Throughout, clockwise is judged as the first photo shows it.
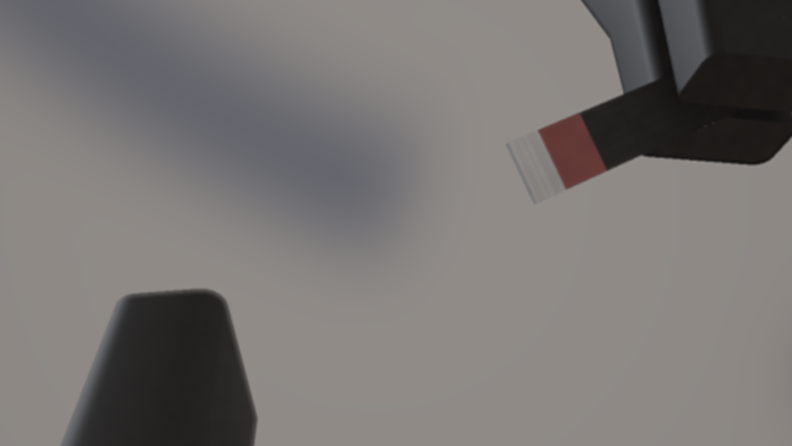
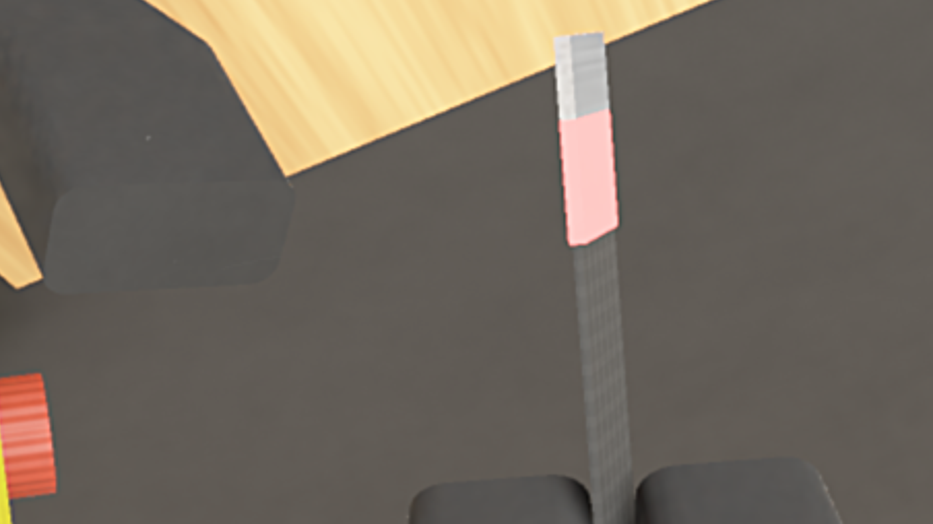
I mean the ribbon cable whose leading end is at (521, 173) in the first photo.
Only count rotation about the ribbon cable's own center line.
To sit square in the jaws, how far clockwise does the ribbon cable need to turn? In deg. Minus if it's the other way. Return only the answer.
-18
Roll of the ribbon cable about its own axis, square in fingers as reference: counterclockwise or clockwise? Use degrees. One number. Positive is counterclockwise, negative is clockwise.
-18
